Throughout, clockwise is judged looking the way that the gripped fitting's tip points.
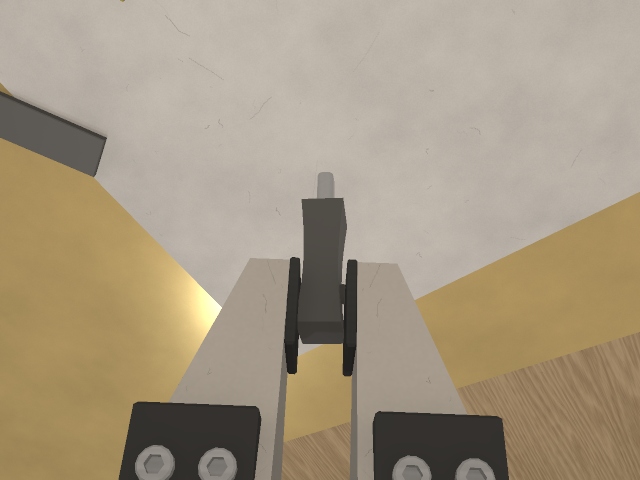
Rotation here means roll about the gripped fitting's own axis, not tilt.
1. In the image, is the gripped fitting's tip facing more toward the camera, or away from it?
away
